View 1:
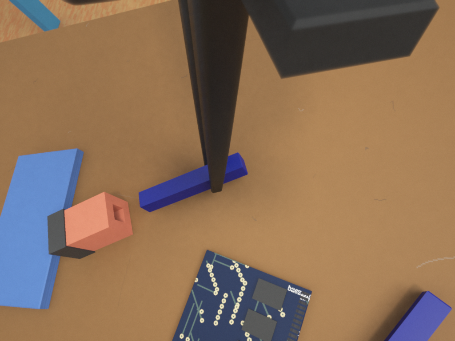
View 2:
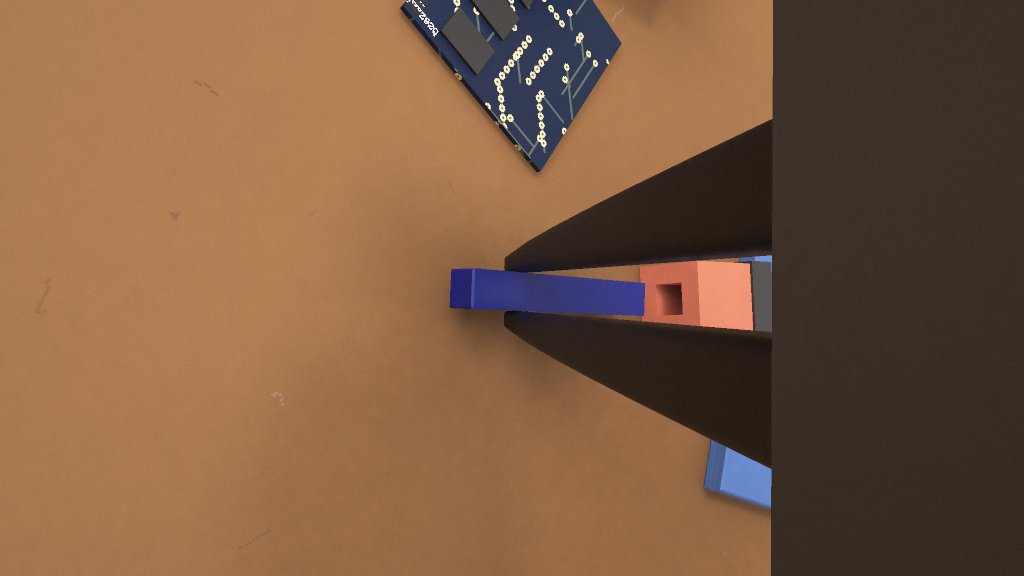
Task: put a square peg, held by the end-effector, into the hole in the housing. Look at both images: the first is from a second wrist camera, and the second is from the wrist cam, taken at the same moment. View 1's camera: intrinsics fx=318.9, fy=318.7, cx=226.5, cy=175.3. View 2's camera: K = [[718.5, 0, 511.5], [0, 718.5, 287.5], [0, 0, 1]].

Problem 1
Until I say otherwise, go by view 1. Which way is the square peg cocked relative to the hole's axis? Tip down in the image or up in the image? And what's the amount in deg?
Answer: 2 degrees up

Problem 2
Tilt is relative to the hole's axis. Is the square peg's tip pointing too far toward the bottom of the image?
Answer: No

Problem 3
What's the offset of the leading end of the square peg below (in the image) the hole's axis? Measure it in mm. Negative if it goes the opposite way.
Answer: 0.0

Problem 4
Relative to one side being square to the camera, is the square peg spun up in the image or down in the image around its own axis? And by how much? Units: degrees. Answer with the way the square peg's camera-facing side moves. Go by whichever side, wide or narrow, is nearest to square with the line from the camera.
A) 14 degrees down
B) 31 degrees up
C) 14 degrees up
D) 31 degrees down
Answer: B

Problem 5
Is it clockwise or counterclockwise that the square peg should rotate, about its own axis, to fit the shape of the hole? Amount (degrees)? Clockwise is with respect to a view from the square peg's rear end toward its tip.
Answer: 4 degrees counterclockwise

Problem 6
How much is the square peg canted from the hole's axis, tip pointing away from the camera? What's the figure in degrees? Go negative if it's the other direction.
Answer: 1

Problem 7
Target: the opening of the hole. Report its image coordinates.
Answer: (119, 213)

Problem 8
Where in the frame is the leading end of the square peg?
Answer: (143, 202)

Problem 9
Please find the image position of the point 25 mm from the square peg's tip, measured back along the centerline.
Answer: (184, 186)

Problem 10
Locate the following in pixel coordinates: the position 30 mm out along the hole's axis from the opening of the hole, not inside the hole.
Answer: (165, 192)

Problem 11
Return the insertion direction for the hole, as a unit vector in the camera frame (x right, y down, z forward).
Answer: [-0.90, 0.39, 0.19]

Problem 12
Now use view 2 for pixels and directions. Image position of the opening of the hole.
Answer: (669, 299)

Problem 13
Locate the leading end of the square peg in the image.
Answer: (633, 299)

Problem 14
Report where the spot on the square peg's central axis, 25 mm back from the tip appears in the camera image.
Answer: (568, 295)

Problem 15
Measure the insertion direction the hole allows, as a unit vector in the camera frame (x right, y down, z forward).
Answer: [0.76, 0.01, 0.65]

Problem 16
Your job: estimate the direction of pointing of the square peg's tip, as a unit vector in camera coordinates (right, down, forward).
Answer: [0.76, 0.05, 0.64]

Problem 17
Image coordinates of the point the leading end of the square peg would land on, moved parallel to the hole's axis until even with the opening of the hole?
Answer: (668, 299)

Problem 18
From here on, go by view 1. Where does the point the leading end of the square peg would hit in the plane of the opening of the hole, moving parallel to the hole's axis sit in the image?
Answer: (119, 213)
